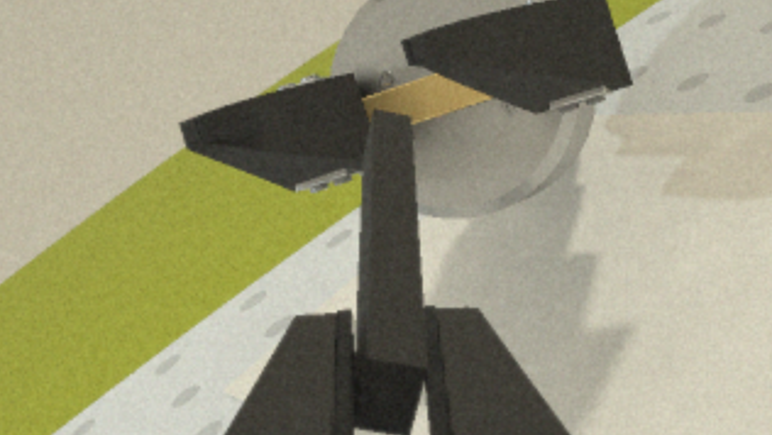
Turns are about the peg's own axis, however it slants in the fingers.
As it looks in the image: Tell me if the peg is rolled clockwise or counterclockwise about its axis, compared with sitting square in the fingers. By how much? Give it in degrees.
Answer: 14° clockwise
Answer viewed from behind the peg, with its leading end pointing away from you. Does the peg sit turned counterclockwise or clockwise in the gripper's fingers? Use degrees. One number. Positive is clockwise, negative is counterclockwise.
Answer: +14
